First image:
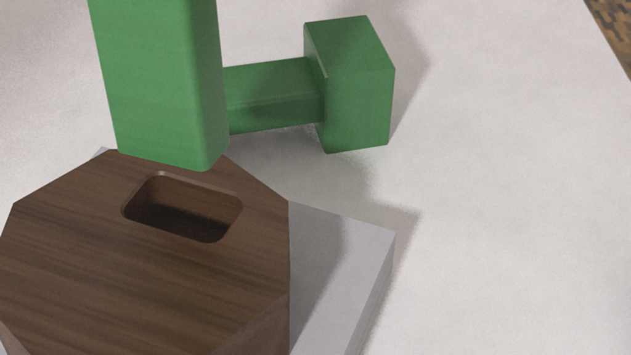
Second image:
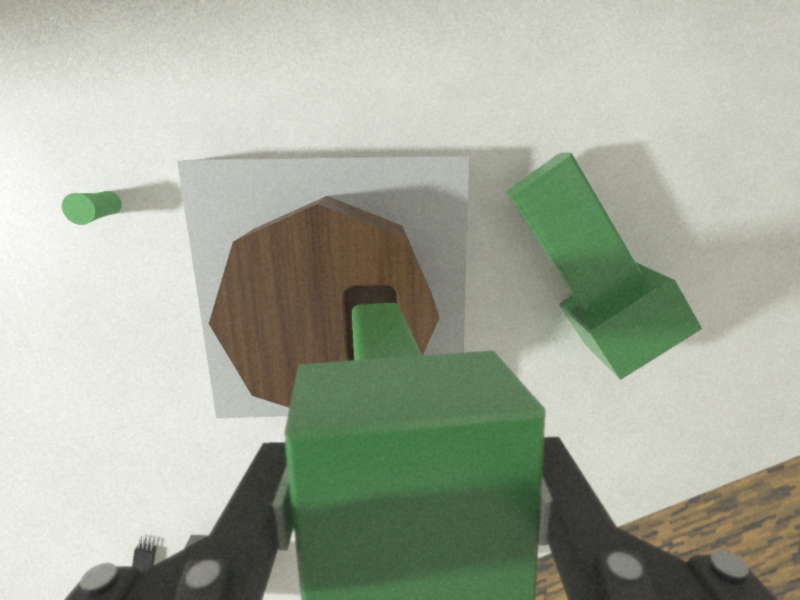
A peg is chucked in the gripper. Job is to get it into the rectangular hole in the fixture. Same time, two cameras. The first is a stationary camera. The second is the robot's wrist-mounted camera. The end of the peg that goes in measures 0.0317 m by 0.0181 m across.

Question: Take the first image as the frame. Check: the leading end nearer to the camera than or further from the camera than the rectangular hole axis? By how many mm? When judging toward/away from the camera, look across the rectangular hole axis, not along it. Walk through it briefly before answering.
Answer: The first image: leading end at [174, 145], rectangular hole at [182, 205]
The second image: leading end at [377, 343], rectangular hole at [371, 326]
Let g be the gap along the axis, d the offset away from the first image's camera, and s the offset to the right in the first image
s ≈ 0.4 mm
In the first image it looks 18.6 mm out along the axis: 0.71 g + 0.71 d = 18.6
In the second image it looks 6.4 mm out along the axis: 0.35 g - 0.62 d + 0.7 s = 6.4
Solving: g = 23.1 mm, d = 3.1 mm
So: further, 3.1 mm
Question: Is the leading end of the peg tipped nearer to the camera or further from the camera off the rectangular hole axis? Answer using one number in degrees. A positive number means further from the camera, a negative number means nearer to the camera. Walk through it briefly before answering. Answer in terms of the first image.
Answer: If it were straight, the peg would be seen about 49° from end-on
It's seen about 56° from end-on
Its rear end leans 56 - 49 = 7° further from the camera, so its leading end points nearer to the camera
So: -7
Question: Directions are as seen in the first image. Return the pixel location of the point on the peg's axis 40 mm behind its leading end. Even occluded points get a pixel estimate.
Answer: [156, 27]
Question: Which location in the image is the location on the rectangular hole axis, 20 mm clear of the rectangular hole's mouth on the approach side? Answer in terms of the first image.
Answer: [175, 160]
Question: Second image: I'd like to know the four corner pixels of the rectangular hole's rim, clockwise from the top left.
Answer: [343, 286], [397, 285], [398, 364], [347, 365]
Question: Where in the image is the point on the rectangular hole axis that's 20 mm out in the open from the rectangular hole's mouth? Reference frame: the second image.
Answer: [370, 344]
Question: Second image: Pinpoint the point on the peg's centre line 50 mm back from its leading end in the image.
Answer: [391, 402]
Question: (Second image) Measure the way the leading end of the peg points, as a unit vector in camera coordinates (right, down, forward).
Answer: [-0.14, -0.25, 0.96]
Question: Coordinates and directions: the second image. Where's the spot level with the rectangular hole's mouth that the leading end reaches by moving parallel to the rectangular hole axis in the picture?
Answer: [378, 323]
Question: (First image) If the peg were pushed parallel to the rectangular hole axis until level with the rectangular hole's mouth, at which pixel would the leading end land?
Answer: [182, 198]
